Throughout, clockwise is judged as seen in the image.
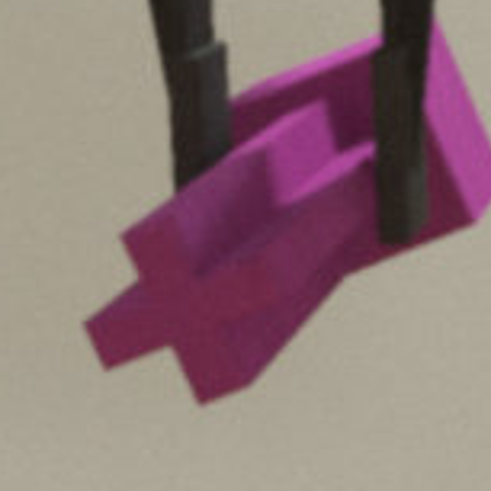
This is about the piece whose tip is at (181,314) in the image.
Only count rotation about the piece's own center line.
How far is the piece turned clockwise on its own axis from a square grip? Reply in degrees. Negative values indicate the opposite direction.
-20
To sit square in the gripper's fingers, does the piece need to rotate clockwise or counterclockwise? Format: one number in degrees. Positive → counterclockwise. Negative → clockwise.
-20
